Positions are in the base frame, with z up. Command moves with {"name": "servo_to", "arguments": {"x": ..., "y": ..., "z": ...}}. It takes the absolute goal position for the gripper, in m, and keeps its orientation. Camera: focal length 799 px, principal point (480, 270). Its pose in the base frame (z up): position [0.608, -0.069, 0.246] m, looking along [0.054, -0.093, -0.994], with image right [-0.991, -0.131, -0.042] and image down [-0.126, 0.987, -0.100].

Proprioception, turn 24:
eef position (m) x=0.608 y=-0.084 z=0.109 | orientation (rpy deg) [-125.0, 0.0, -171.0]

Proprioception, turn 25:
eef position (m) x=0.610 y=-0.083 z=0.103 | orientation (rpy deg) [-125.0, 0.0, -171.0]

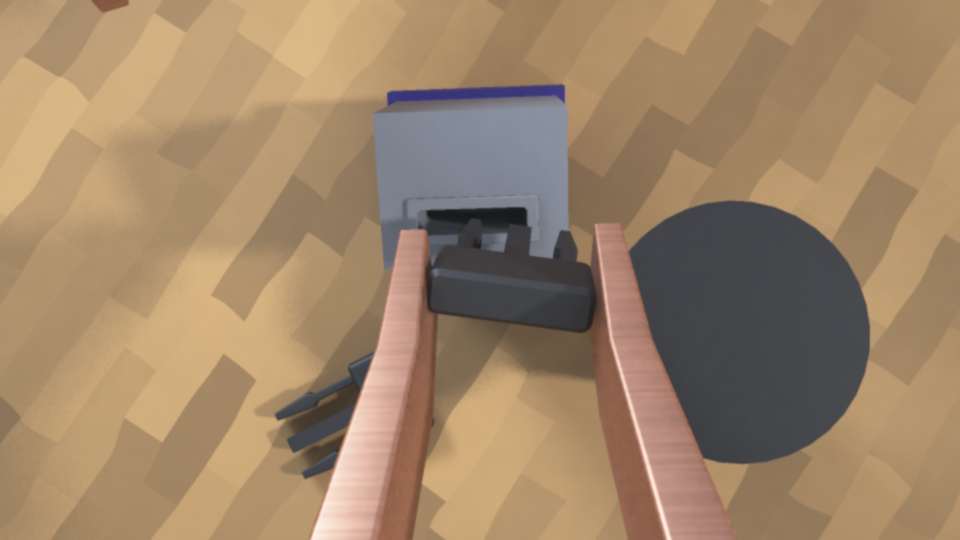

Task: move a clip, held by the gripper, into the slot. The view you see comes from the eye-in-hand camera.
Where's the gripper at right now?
x=0.610 y=-0.083 z=0.103
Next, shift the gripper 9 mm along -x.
{"name": "servo_to", "arguments": {"x": 0.601, "y": -0.083, "z": 0.103}}
